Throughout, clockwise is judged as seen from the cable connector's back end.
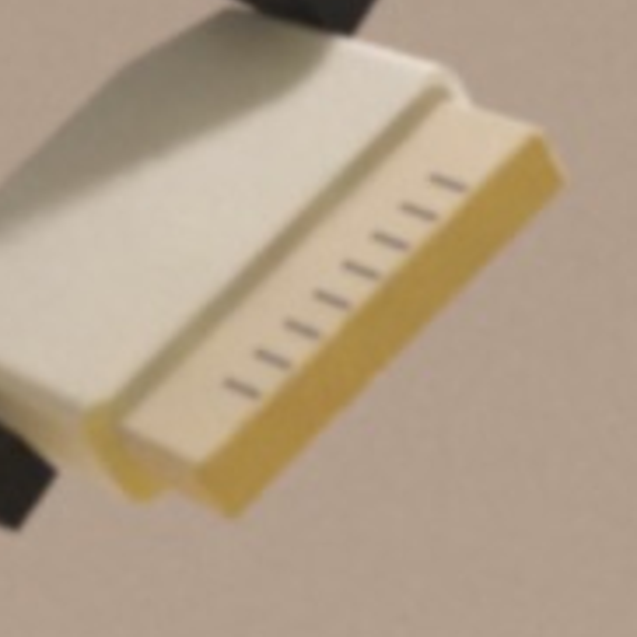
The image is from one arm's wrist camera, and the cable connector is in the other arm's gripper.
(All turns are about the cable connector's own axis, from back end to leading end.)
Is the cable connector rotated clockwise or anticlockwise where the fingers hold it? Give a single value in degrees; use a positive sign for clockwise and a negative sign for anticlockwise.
-14
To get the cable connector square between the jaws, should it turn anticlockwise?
no
